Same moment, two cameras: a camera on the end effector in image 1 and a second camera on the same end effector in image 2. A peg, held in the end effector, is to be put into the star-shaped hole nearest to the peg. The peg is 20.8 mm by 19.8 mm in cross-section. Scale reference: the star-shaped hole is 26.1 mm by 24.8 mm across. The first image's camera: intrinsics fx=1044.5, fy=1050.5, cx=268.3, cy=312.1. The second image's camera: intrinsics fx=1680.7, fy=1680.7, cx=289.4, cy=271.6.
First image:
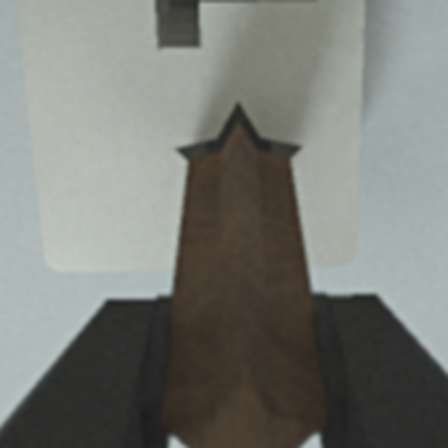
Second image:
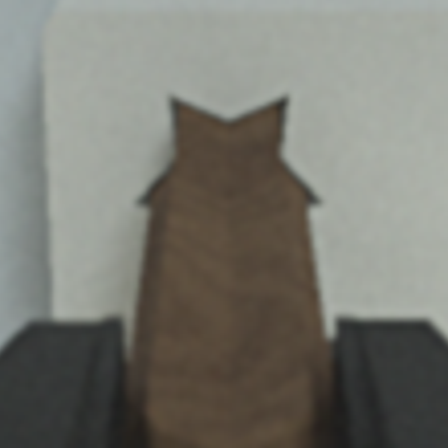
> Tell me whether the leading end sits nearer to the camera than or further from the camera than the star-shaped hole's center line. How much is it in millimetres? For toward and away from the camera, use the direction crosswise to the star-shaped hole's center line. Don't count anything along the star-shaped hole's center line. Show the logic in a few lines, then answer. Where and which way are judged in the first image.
The first image: leading end at (239,173), star-shaped hole at (239,167)
The second image: leading end at (228,165), star-shaped hole at (229,174)
Let g be the gap along the axis, d the offset away from the first image's camera, and s the offset to the right in the first image
s ≈ 0.0 mm
In the first image it looks 1.2 mm out along the axis: 0.31 g + 0.95 d = 1.2
In the second image it looks -1.1 mm out along the axis: 0.29 g - 0.96 d = -1.1
Solving: g = 0.2 mm, d = 1.2 mm
Answer: 1.2 mm further
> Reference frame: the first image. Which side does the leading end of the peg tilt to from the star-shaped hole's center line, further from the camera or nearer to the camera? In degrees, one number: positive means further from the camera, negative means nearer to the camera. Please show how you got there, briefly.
Leading end at (239,173)
50 mm back along its center line: (241,275)
If it were straight, that would be at (241,274)
The difference has a component of 0.8 px further from the camera
At about 5.78 px/mm, that's 0.8 / 5.78 = 0.1 mm
Its rear end leans asin(0.1 / 50) = 0° that way
Answer: 0
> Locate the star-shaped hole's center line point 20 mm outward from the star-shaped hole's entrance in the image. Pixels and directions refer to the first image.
(240,201)
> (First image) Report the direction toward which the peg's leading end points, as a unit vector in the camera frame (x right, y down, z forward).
[-0.03, -0.44, 0.90]
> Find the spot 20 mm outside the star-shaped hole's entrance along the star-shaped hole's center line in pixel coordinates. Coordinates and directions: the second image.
(229,220)
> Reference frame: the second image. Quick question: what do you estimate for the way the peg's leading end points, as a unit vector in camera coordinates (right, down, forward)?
[-0.04, -0.34, 0.94]
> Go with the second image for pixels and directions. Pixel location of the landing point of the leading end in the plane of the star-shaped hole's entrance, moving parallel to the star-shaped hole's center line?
(228,165)
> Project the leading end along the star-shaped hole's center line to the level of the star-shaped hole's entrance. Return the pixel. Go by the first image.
(239,173)
